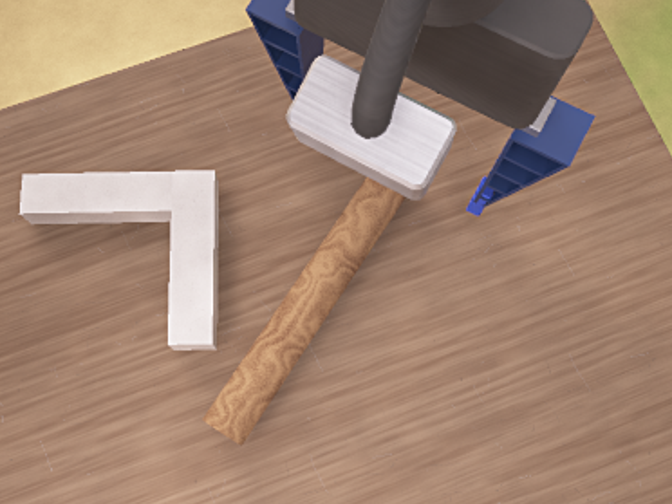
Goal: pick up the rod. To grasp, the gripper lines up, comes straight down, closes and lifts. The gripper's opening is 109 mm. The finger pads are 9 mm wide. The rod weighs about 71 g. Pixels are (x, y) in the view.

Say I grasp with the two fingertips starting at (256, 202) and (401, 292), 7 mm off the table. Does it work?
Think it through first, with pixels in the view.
Way in: clear.
The fingers overlap it by 20 mm from their tips.
Width at the pads: 27 mm
Once gripped, the pads press on it head-on.
Weight: about 71 g
Center of mass: (315, 293), 31 mm horizontally from the middle of where it's gripped
The pads can hold that.
Answer: Yes
